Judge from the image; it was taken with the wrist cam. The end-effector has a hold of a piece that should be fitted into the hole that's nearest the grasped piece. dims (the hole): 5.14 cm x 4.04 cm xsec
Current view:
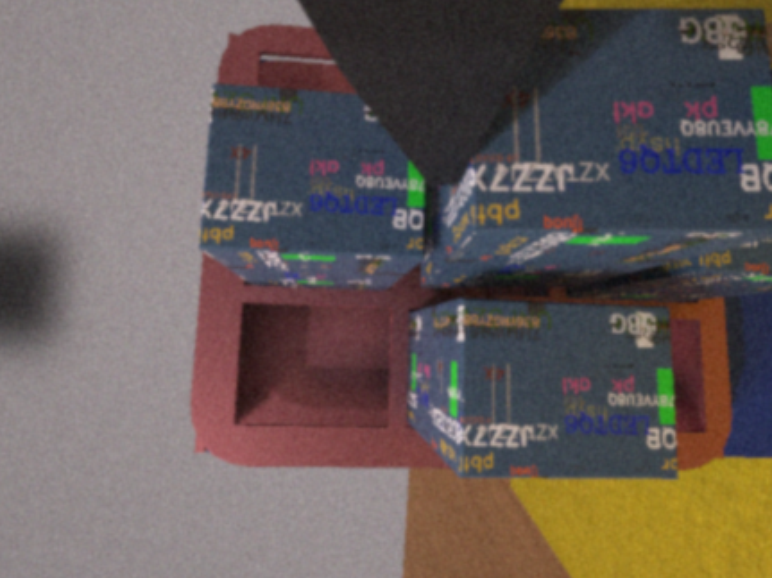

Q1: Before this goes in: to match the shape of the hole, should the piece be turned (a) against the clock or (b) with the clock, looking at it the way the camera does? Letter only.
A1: b

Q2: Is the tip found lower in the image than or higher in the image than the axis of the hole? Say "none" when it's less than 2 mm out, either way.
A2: none

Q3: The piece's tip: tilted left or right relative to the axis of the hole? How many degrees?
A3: right, 5°

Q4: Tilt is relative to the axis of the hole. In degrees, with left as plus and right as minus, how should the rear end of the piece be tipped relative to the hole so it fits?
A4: -5°

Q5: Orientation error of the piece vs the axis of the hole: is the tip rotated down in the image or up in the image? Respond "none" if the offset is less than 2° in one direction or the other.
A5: none
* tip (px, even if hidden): (492, 231)
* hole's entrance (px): (480, 239)
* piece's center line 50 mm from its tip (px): (541, 188)
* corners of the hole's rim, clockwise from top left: (411, 181), (548, 189), (550, 297), (409, 291)
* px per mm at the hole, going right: 2.7
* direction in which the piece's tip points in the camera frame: [0.00, 0.14, 0.99]
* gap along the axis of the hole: 13 mm
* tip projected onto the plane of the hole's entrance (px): (481, 239)
